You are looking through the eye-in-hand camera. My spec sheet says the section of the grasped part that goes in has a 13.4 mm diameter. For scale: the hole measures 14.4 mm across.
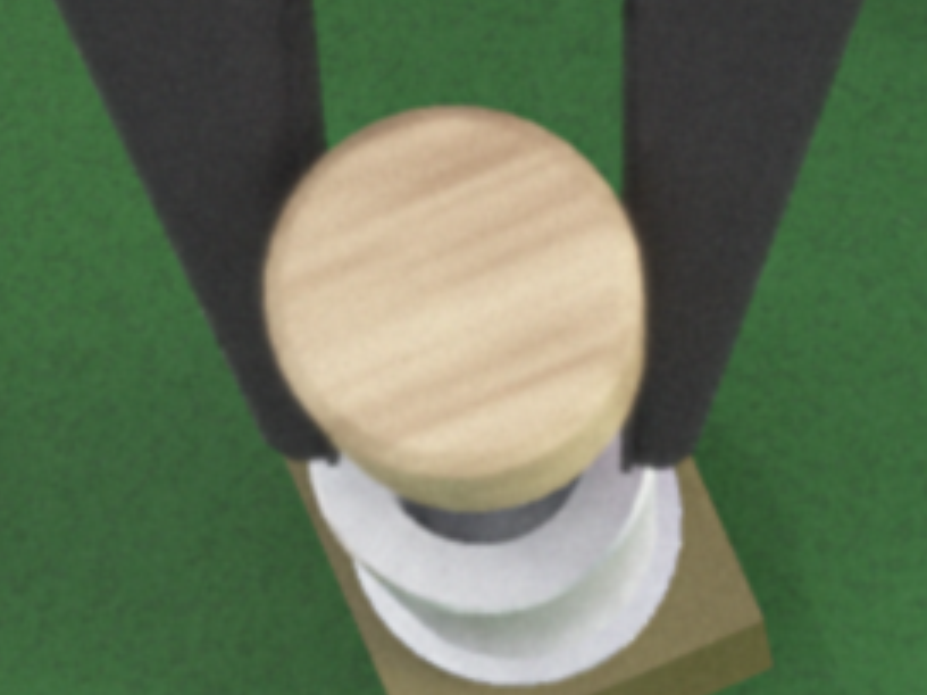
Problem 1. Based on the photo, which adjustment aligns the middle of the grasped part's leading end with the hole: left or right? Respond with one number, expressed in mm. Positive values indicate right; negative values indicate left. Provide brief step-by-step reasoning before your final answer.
Leading end at (502, 422), hole at (480, 440)
Gap along the axis ≈ 6.5 mm
Pushed straight in, it lands at (509, 441)
Its miss has a component of 28.7 px right
Scale that way ≈ 14.81 px/mm
Offset = 28.7 / 14.81 = 1.9 mm
So: -1.9
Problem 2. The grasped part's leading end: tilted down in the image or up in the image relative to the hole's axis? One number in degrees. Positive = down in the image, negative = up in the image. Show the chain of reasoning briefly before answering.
Leading end at (502, 422)
30 mm back along its center line: (458, 305)
If it were straight, that would be at (459, 305)
The difference has a component of 0.1 px up in the image
At about 19.3 px/mm, that's 0.1 / 19.3 = 0.0 mm
Its tail end leans asin(0.0 / 30) = 0° that way
So: 0
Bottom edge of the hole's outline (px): (480, 545)
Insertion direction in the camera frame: [-0.02, 0.04, 1.00]
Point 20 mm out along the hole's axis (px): (452, 375)
